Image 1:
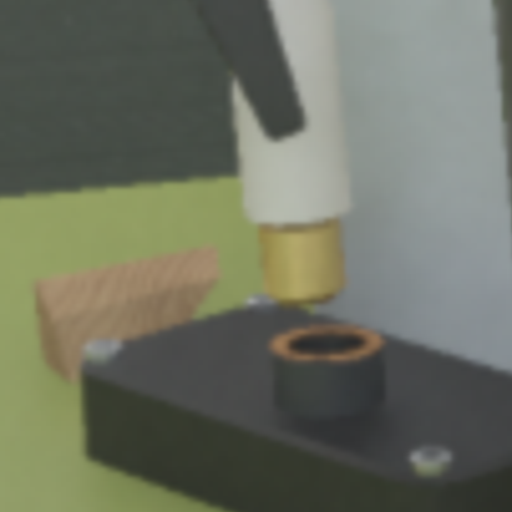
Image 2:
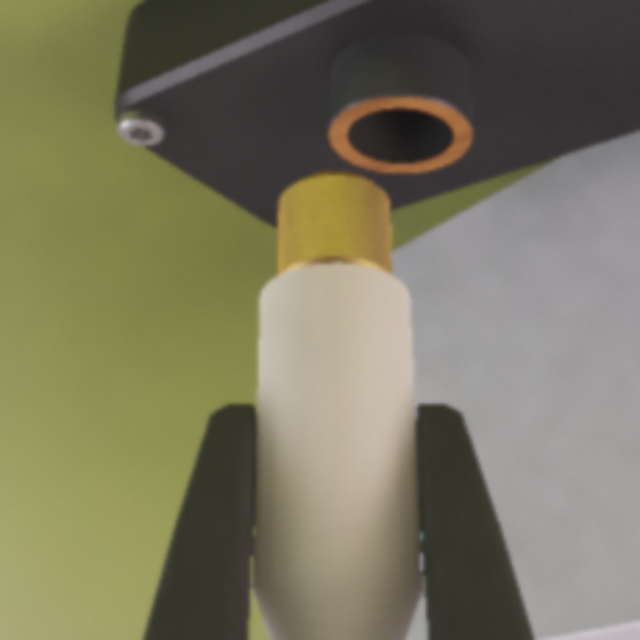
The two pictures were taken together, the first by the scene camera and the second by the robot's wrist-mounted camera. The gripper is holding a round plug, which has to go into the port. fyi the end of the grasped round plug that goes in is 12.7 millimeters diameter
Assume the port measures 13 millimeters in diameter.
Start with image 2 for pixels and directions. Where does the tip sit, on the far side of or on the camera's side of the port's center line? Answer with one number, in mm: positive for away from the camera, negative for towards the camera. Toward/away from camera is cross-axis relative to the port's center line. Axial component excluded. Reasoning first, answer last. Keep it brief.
Image 2: tip at (334, 191), port at (400, 136)
Image 1: tip at (306, 299), port at (326, 343)
Let g be the gap along the axis, d the offset away from image 2's camera, and s the offset to the right in image 2
s ≈ -7.7 mm
In image 2 it looks 6.4 mm out along the axis: 0.85 g + 0.53 d + 0.02 s = 6.4
In image 1 it looks -2.8 mm across the axis (right is positive): 1.0 d - 0.06 s = -2.8
Solving: g = 9.7 mm, d = -3.3 mm
Final answer: -3.3
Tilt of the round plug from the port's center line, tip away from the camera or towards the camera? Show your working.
Tip at (334, 191)
30 mm back along its center line: (336, 439)
If it were straight, that would be at (323, 444)
The difference has a component of 4.3 px towards the camera
At about 3.21 px/mm, that's 4.3 / 3.21 = 1.3 mm
Its back end leans asin(1.3 / 30) = 2° that way, so its tip points away from the camera
Final answer: away
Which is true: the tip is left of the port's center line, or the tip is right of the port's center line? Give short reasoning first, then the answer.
Tip at (334, 191), port at (400, 136)
Gap along the axis ≈ 9.8 mm
Pushed straight in, it lands at (337, 120)
Its miss has a component of 63.8 px left
Scale that way ≈ 8.31 px/mm
Offset = 63.8 / 8.31 = 7.7 mm
Final answer: left
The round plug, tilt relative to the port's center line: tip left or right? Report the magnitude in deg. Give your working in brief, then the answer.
Tip at (334, 191)
30 mm back along its center line: (336, 439)
If it were straight, that would be at (323, 444)
The difference has a component of 12.6 px right
At about 9.74 px/mm, that's 12.6 / 9.74 = 1.3 mm
Its back end leans asin(1.3 / 30) = 2° that way, so its tip points left
Final answer: 2 deg left
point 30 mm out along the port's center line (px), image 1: (318, 157)
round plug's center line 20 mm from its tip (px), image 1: (294, 172)
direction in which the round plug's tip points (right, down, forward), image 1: [0.09, 0.98, 0.16]
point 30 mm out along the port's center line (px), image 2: (398, 369)
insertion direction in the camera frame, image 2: [0.05, -0.85, 0.53]
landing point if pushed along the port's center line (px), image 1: (309, 360)
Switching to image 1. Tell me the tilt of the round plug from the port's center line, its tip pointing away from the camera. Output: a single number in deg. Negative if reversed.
-2
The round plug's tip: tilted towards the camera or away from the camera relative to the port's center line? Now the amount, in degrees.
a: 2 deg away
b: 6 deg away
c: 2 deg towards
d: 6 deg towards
c
